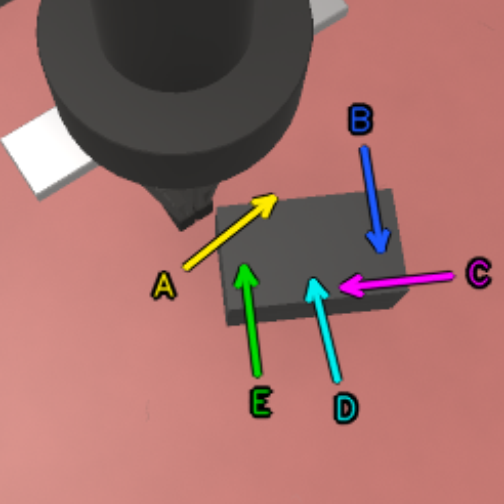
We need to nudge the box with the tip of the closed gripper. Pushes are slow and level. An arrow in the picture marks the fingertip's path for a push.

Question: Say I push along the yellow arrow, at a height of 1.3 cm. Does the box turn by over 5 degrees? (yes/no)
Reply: yes

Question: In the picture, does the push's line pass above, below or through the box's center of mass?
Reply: Above it

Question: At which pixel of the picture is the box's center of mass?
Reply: (306, 259)

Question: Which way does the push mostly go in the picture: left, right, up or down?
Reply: right

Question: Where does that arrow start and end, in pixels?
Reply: From (186, 267) to (272, 198)
